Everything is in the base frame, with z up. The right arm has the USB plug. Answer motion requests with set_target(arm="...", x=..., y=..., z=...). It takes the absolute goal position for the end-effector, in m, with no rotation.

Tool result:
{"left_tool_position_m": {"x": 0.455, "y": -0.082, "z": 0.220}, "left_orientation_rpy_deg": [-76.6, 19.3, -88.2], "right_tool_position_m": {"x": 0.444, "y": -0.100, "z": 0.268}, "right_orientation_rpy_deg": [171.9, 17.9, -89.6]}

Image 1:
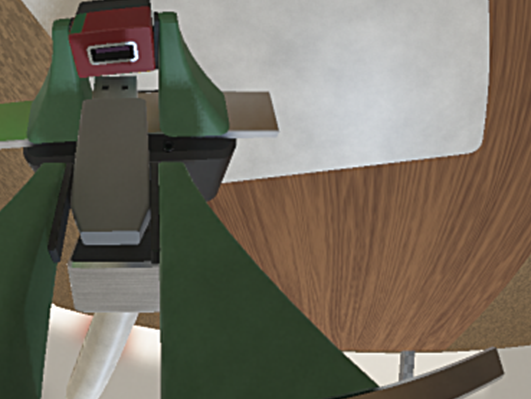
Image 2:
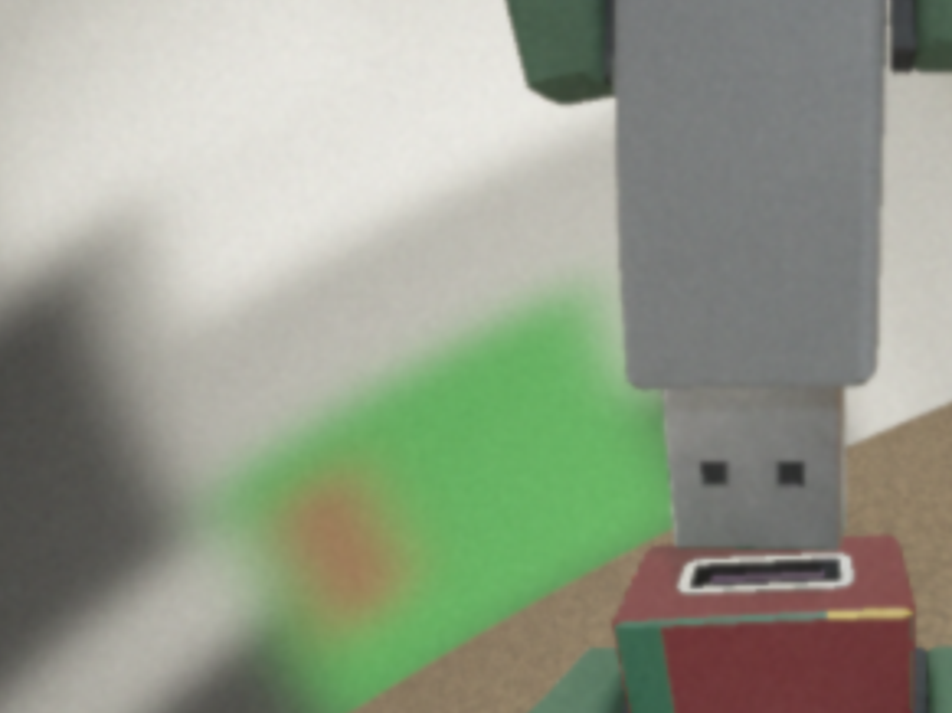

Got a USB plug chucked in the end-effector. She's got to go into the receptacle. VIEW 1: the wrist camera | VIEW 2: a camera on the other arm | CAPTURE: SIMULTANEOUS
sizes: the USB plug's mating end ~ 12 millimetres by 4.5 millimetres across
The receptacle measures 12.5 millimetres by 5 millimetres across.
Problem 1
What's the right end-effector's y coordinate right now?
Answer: -0.100

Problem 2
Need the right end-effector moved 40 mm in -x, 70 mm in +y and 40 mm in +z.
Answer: set_target(arm="right", x=0.404, y=-0.030, z=0.308)
